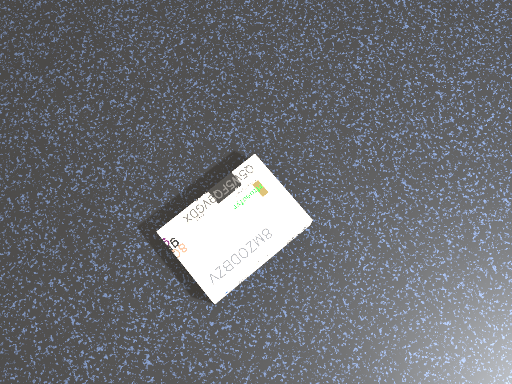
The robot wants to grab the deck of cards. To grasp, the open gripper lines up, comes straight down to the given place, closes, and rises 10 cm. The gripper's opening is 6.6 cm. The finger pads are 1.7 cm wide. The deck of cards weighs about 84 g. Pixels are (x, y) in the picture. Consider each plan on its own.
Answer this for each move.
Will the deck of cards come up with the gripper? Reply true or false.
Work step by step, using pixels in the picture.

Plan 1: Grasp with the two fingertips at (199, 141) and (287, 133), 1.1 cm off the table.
Way in: clear.
Between the pads: nothing. They close 0.7 cm to the side of it.
Answer: false

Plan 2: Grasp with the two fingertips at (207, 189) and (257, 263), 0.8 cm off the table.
Way in: a finger hits the deck of cards at (248, 268).
Answer: false
